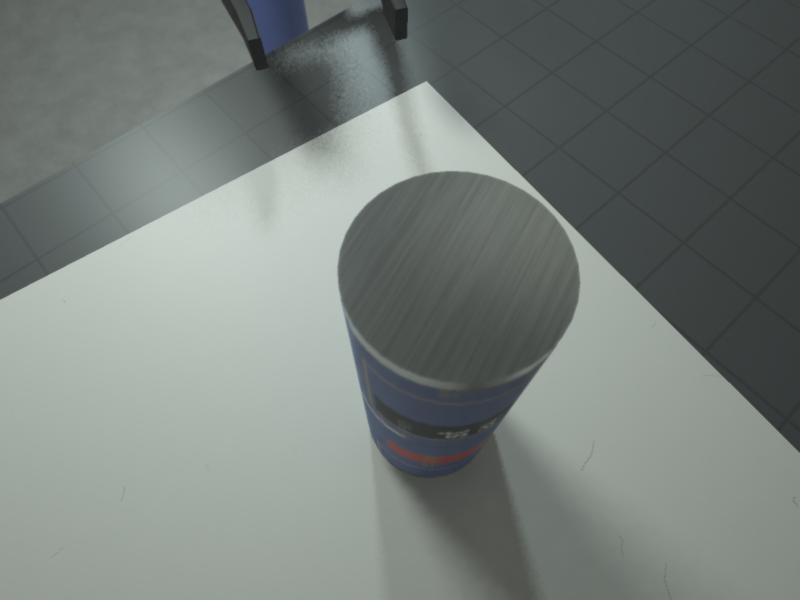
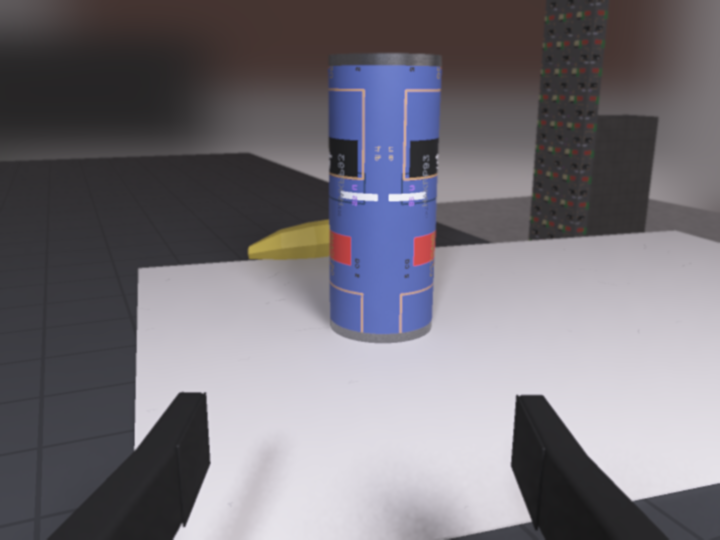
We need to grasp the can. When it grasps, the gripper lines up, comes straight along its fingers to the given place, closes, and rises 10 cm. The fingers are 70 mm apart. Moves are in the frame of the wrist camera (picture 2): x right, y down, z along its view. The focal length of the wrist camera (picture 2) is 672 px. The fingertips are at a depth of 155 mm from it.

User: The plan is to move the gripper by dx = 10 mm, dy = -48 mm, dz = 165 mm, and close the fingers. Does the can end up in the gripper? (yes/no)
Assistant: no

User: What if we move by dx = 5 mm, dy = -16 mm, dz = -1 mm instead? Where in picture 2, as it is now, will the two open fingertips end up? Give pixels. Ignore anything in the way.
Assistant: [228, 361] and [535, 364]

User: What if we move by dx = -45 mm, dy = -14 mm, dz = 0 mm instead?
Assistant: [15, 367] and [319, 369]
